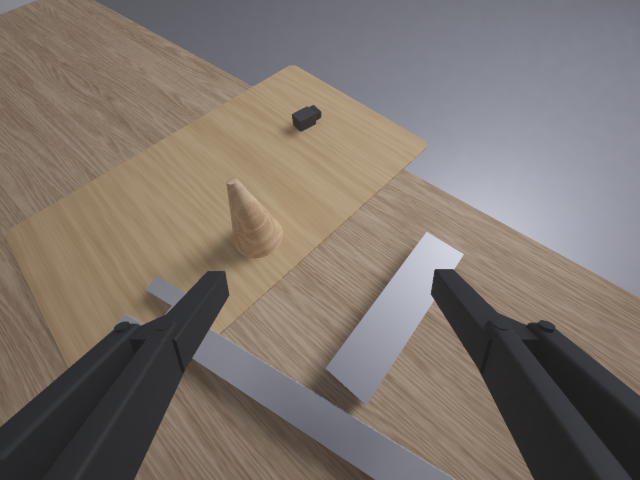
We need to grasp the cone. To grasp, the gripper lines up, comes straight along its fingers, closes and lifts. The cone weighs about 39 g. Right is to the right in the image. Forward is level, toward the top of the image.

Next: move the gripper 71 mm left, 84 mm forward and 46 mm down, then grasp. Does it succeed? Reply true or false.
true

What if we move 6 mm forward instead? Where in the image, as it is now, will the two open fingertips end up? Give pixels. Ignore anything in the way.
[229, 273] and [430, 271]

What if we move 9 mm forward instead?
[230, 267] and [429, 265]
